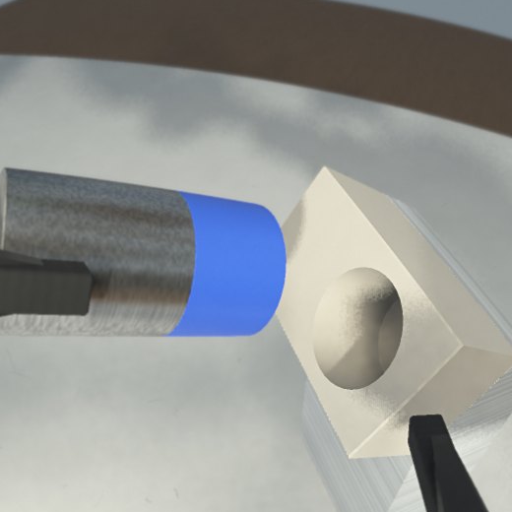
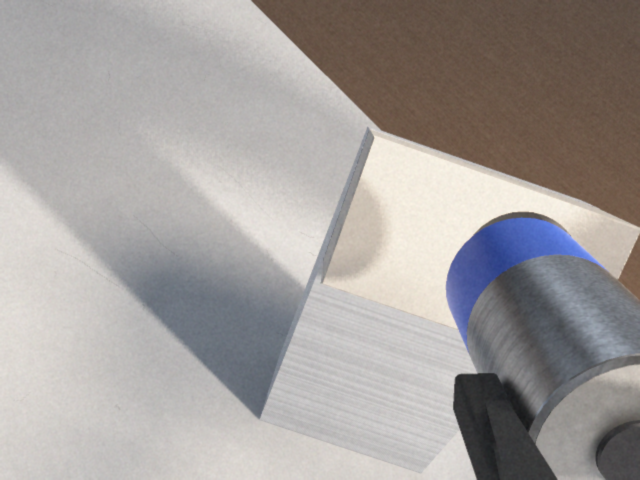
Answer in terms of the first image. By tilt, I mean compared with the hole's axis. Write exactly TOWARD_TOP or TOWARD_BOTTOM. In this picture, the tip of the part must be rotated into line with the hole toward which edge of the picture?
TOWARD_BOTTOM
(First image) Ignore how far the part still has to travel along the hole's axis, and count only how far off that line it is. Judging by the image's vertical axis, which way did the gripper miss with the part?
Up
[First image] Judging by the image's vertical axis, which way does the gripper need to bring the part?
Down
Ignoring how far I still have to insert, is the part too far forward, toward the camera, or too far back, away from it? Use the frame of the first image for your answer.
It's too far back.
